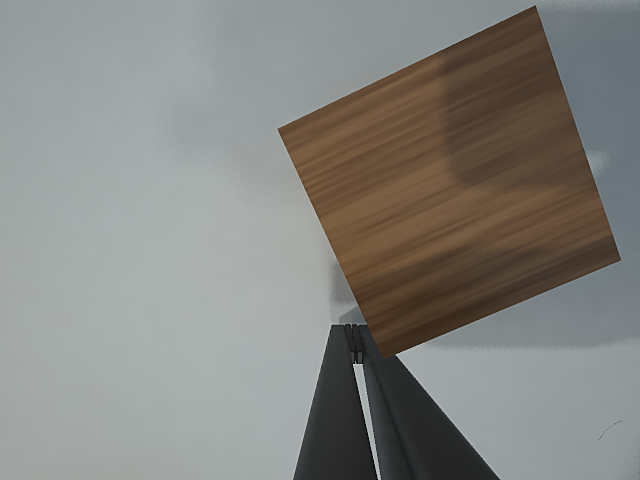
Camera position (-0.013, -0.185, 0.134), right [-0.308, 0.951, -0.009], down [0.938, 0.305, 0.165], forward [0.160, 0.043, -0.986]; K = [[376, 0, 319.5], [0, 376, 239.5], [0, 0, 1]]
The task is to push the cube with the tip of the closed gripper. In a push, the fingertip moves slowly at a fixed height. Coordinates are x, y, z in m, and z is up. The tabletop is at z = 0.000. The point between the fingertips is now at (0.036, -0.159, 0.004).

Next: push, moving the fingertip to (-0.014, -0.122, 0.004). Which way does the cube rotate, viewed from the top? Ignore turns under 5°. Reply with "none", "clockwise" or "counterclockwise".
counterclockwise
